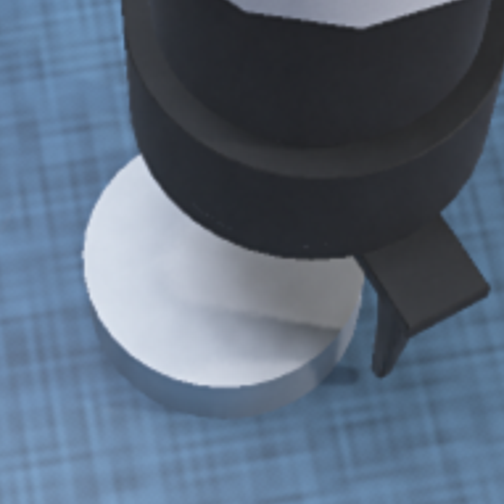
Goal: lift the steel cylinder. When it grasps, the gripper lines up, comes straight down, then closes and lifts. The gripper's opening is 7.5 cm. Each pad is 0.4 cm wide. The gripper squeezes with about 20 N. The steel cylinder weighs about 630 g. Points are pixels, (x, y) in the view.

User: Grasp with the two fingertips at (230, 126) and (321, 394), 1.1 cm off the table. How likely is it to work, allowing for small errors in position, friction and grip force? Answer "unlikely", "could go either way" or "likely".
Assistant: could go either way
